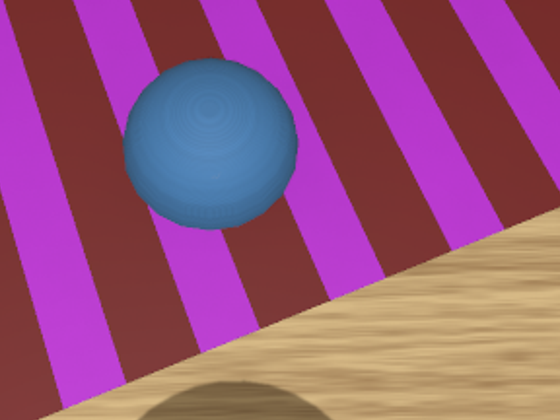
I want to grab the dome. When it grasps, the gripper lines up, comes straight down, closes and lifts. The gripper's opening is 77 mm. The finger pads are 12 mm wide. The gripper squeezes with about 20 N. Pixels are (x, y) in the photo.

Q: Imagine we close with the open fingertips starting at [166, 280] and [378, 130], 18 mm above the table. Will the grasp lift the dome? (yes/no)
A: no
